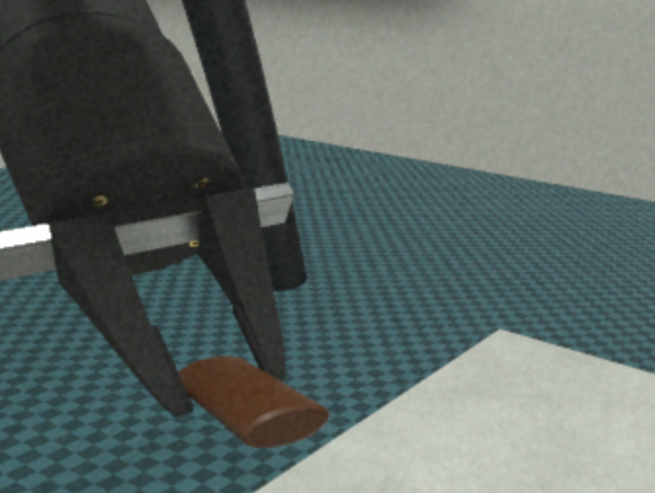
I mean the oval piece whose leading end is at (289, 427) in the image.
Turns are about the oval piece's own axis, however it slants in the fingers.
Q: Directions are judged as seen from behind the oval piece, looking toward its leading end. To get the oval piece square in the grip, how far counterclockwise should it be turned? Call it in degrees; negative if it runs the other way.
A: -5
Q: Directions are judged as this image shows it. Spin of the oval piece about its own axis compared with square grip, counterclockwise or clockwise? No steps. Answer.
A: clockwise
